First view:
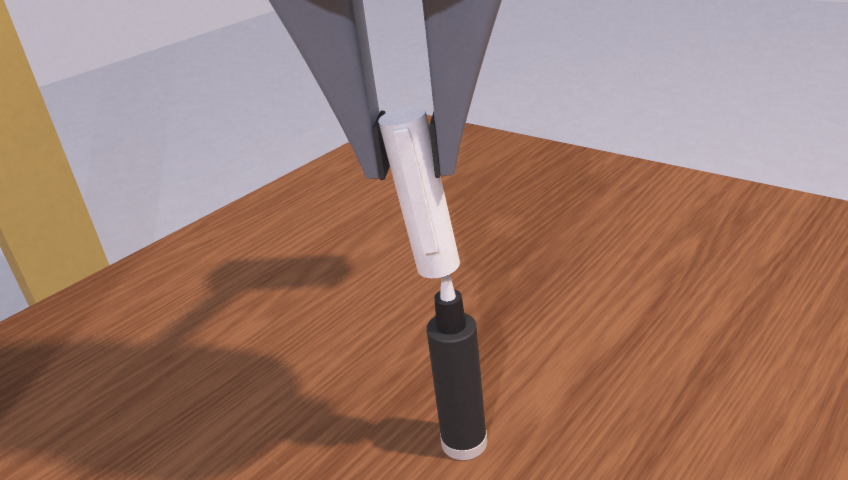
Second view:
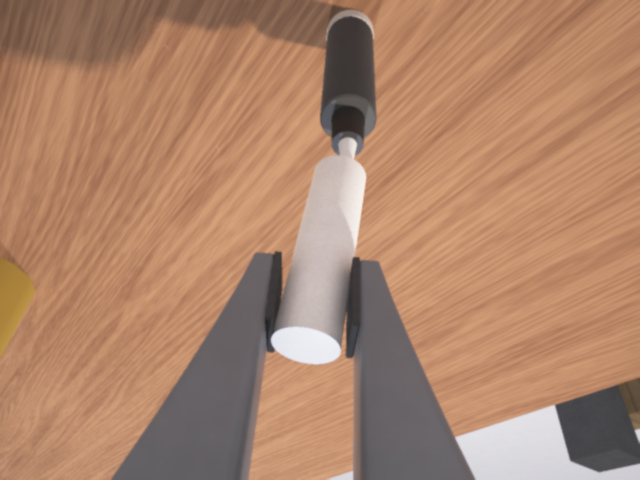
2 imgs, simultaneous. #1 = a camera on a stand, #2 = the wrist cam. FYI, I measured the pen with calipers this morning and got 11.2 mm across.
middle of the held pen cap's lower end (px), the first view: (438, 266)
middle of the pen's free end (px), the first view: (445, 276)
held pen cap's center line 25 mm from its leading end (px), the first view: (423, 204)
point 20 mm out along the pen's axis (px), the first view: (440, 228)
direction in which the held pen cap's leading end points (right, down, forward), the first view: [0.21, 0.85, 0.49]
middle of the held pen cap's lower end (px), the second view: (340, 175)
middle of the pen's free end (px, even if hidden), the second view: (347, 162)
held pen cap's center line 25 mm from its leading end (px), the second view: (327, 237)
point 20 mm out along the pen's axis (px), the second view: (346, 210)
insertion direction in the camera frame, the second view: [0.05, -0.75, 0.66]
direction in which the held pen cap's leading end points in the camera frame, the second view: [0.16, -0.74, 0.66]
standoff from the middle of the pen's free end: 5 mm
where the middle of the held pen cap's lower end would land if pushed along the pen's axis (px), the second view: (340, 164)
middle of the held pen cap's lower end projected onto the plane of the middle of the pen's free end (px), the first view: (440, 278)

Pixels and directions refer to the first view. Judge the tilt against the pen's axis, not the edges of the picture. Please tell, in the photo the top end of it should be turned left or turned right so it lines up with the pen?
right

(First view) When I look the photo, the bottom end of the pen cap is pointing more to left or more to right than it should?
right

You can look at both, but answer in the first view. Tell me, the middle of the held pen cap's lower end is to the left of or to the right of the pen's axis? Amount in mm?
2 mm left

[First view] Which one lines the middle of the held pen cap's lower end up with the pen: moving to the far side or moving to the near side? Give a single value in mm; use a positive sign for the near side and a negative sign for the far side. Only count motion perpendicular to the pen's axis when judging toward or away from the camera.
0

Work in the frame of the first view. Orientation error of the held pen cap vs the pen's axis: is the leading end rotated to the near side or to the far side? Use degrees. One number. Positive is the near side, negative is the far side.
1

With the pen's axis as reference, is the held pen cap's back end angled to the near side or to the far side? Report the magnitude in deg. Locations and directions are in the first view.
1° to the far side
